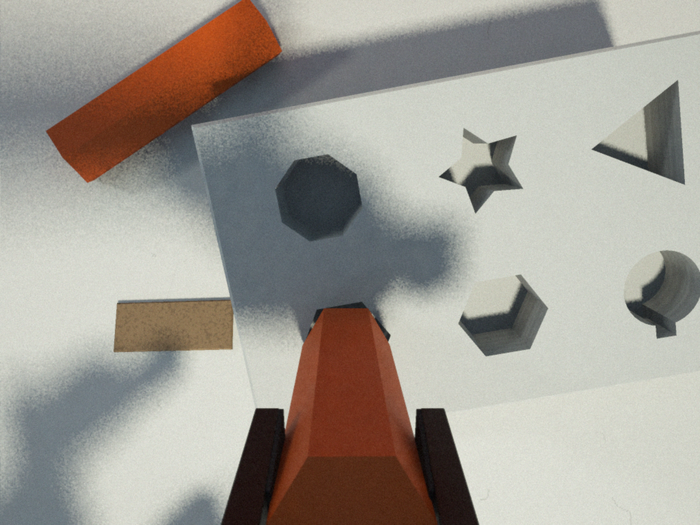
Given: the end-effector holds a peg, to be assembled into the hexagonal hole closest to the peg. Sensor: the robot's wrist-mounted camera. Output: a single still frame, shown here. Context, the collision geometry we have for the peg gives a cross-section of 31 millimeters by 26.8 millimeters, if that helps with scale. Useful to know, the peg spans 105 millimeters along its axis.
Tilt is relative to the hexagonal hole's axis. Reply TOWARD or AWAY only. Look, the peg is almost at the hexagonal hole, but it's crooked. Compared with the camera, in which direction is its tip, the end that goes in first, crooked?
AWAY
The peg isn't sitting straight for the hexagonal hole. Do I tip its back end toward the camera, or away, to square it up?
Away
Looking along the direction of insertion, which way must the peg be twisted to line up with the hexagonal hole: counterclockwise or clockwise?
counterclockwise
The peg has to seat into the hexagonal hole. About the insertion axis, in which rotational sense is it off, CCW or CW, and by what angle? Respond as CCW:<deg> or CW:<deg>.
CW:10
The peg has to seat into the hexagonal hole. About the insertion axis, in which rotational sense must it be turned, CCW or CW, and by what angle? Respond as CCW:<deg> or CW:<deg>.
CCW:10
